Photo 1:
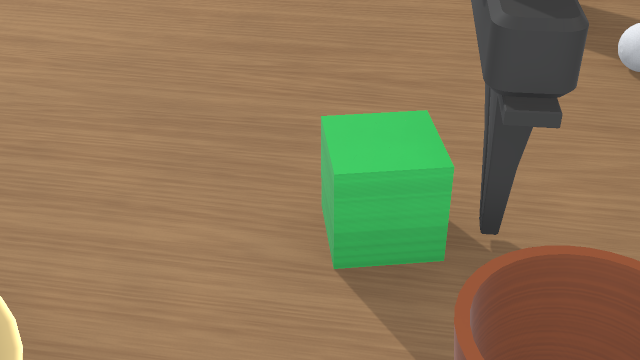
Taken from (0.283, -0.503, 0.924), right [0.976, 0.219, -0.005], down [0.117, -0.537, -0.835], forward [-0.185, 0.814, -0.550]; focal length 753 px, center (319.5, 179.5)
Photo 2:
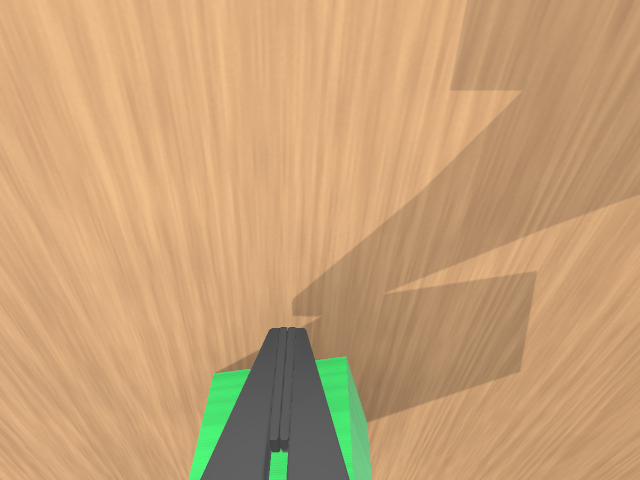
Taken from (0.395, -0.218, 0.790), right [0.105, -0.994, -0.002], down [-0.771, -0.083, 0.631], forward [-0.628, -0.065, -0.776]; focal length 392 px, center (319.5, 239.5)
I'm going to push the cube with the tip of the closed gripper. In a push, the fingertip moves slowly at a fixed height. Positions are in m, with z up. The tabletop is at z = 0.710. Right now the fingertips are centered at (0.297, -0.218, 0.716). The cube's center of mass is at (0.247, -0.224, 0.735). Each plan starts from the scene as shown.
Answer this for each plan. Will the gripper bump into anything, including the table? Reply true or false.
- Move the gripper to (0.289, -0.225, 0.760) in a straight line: false
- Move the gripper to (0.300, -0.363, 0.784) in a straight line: true
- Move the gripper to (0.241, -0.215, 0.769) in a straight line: true
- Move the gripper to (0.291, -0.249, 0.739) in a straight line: false
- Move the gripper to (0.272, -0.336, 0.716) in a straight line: true
